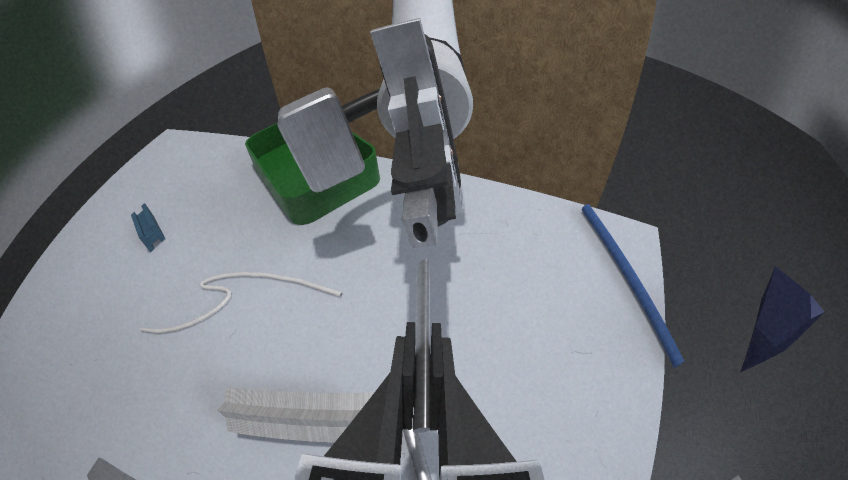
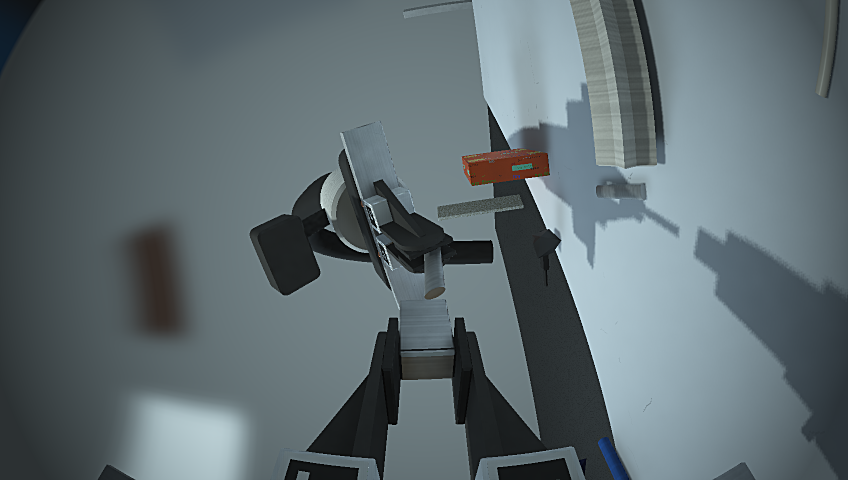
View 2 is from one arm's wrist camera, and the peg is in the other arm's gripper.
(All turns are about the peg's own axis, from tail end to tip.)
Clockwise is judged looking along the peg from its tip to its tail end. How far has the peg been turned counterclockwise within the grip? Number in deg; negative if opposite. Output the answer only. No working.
16
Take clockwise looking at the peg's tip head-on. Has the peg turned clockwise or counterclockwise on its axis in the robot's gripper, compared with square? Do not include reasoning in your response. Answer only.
Counterclockwise
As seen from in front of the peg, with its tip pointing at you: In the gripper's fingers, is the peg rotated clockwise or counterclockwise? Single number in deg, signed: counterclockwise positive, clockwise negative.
16
